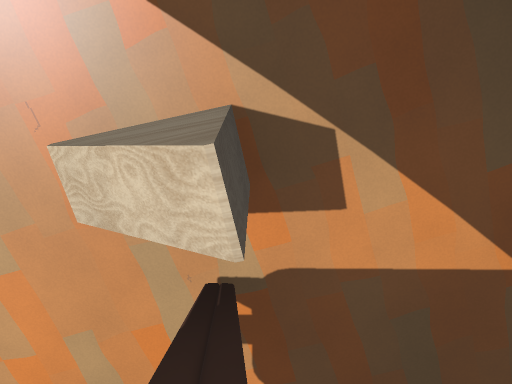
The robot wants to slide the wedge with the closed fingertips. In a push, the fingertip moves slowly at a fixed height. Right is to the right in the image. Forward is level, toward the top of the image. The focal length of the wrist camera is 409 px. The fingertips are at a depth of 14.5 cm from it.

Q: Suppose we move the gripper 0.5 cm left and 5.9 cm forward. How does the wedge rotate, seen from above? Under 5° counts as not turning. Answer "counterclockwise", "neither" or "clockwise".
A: counterclockwise

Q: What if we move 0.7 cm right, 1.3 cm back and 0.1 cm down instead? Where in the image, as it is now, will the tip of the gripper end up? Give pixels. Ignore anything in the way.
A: [240, 317]

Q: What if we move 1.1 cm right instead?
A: [249, 289]

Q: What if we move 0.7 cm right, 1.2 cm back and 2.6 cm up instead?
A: [235, 370]
